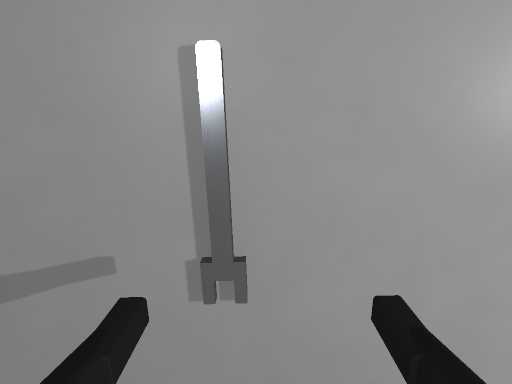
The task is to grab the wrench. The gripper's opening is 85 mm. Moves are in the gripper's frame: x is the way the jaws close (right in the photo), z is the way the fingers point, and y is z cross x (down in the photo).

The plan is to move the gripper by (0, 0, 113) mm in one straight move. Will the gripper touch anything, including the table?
Yes.
